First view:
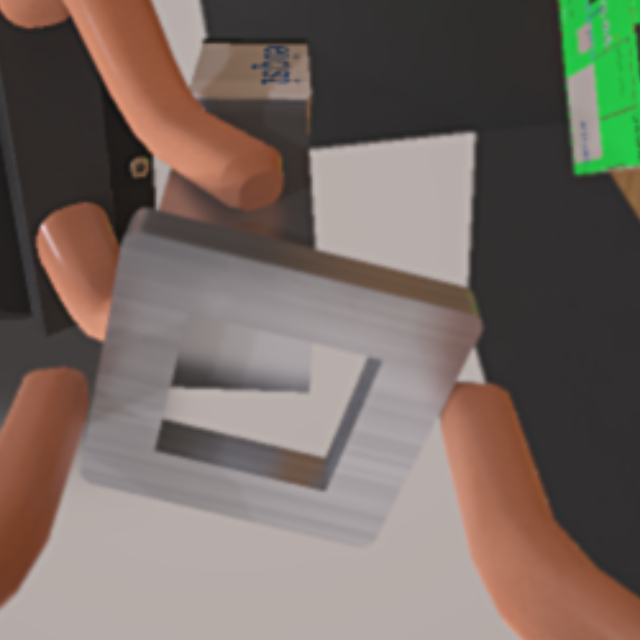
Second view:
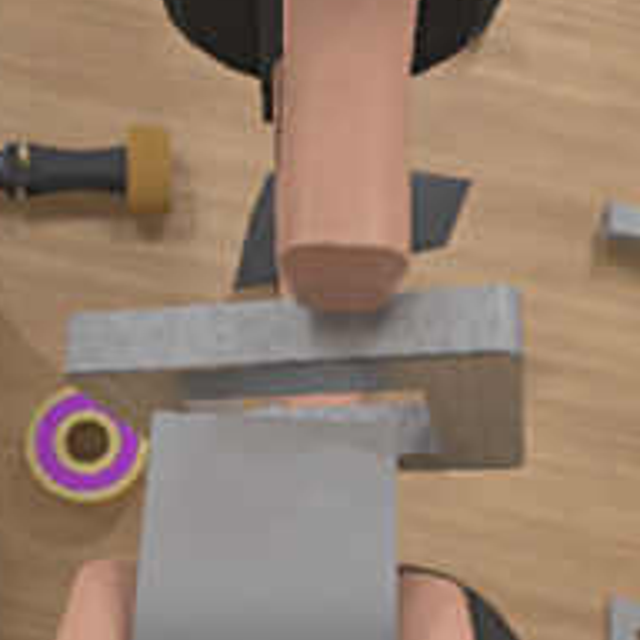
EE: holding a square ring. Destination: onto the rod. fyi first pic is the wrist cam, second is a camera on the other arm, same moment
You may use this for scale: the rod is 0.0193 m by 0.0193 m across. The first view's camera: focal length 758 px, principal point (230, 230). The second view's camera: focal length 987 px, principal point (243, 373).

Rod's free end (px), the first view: (231, 328)
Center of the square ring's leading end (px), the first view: (264, 376)
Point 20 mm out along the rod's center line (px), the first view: (218, 459)
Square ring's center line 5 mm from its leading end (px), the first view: (261, 406)
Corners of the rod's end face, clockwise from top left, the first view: (144, 257), (317, 261), (310, 392), (154, 387)
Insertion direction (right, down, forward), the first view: [0.06, -0.51, 0.86]
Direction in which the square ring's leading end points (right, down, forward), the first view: [0.10, -0.50, 0.86]
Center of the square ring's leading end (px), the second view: (320, 429)
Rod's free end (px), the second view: (274, 450)
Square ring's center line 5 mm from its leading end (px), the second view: (321, 378)
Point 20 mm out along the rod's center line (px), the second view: (283, 248)
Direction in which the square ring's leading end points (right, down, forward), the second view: [-0.04, 0.95, -0.32]
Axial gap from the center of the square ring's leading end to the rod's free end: 3.5 mm
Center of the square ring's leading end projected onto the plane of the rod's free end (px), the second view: (319, 465)
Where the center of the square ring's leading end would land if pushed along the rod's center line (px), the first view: (265, 356)
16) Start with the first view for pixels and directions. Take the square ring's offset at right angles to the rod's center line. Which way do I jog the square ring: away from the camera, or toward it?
toward
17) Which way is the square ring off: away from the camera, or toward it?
away
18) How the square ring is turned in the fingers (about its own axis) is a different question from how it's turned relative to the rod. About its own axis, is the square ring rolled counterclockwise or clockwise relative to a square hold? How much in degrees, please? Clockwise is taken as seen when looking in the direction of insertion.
14° clockwise
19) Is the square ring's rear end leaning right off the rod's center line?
No
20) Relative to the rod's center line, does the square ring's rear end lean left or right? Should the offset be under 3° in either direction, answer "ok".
ok
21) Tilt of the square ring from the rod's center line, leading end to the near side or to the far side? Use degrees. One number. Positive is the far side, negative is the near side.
1
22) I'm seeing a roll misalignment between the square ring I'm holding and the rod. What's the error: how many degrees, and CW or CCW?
14° CW
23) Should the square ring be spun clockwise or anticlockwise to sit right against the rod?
anticlockwise
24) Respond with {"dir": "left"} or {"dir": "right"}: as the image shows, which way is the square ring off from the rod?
{"dir": "right"}
